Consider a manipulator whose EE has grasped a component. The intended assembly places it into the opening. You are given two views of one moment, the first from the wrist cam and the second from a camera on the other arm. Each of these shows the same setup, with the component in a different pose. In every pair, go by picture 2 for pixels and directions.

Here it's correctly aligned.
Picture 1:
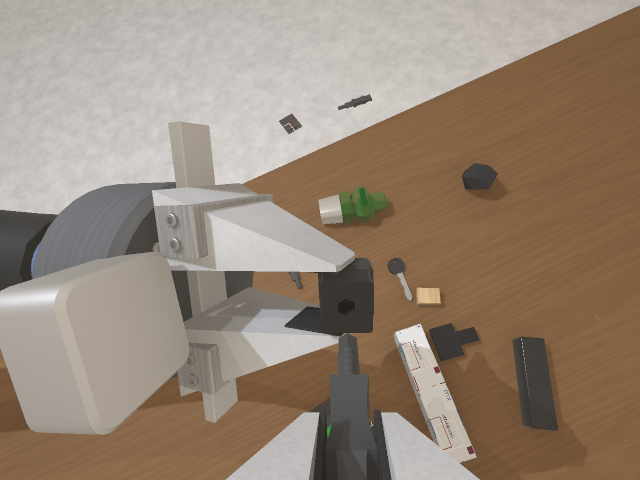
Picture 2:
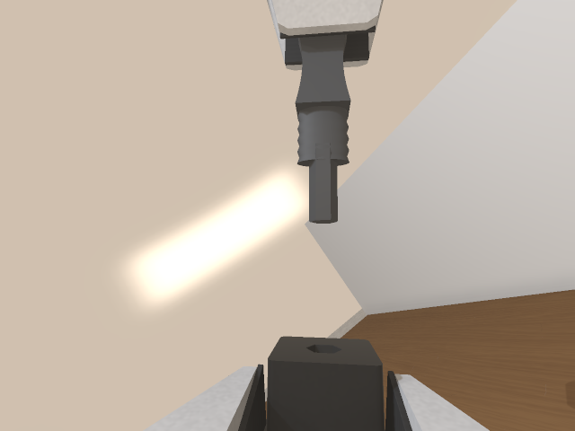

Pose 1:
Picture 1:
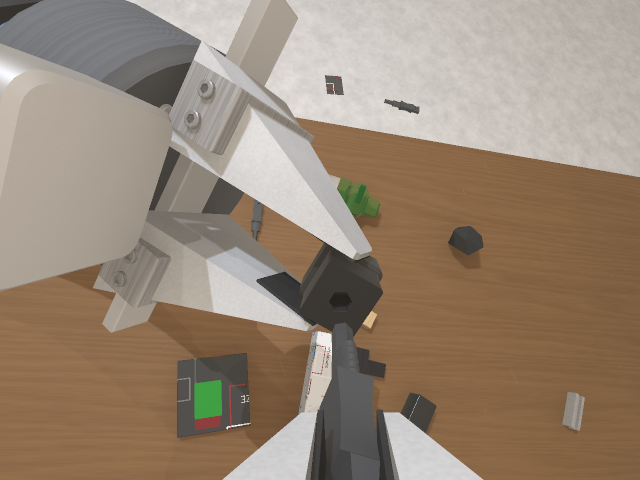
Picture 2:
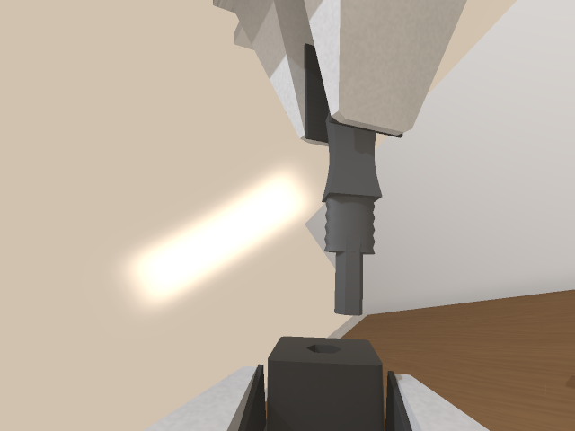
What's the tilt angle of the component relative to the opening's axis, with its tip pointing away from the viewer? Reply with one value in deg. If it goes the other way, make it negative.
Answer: -3

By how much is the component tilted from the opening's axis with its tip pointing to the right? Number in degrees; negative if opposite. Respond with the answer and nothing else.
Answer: -2

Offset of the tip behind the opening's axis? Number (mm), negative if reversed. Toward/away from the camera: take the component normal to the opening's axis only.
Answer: 3

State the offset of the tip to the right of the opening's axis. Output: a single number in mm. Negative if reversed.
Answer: 4

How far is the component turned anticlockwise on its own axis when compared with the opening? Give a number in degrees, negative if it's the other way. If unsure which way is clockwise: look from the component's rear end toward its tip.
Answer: 11
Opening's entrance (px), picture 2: (324, 348)
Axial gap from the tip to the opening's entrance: 5 mm

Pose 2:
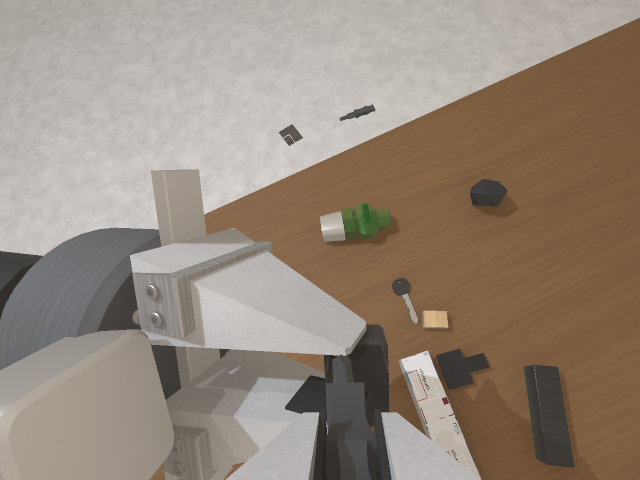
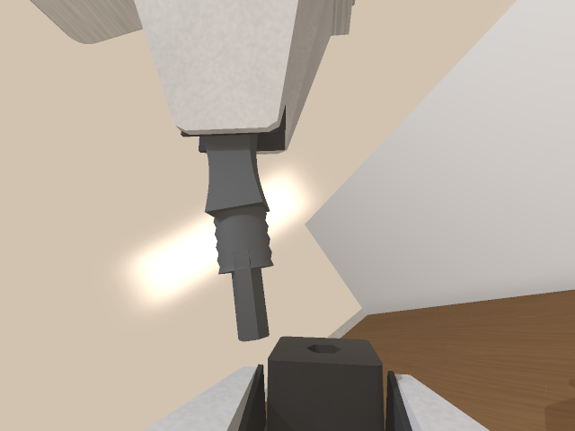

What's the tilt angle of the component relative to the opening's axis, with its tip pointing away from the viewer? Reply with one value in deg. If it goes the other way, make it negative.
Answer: -4

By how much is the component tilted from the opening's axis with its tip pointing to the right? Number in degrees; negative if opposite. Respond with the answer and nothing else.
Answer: 9

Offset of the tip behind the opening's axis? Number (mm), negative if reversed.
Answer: -3

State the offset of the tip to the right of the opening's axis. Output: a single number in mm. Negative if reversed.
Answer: -12

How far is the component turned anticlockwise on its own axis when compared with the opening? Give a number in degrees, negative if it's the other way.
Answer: 0
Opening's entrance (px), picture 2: (324, 348)
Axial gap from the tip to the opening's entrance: 2 mm
